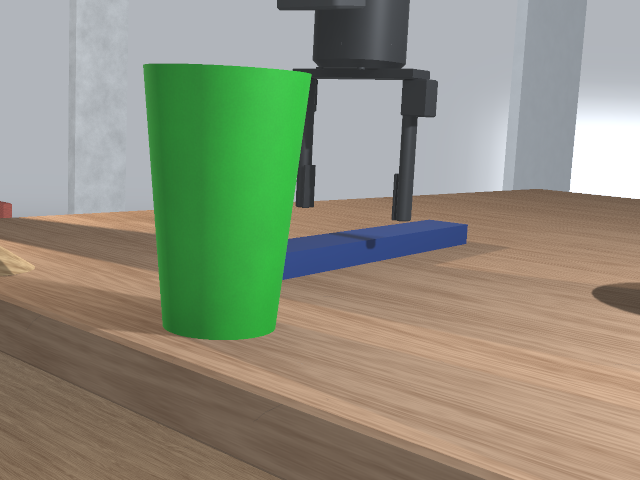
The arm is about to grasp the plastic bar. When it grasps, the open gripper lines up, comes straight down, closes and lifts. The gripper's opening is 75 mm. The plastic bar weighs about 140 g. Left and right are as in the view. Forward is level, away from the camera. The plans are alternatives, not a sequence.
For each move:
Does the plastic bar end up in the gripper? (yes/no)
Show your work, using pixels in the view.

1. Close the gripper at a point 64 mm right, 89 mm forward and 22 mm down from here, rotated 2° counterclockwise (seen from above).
Open fingertips: [385, 227] and [467, 238]
Their height above the table: 10 mm
Way in: clear.
The fingers overlap it by 6 mm from their tips.
Width at the pads: 35 mm
Once gripped, the pads press on it head-on.
Weight: about 140 g
Center of mass: [355, 246], 99 mm horizontally from the middle of where it's gripped
The pads can hold that.
Answer: yes

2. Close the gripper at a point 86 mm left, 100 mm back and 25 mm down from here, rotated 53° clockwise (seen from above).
Open fingertips: [191, 281] and [214, 258]
Their height above the table: 7 mm
Way in: clear.
The fingers overlap it by 9 mm from their tips.
They only catch its edge, so the first finger pushes it aside.
Answer: no
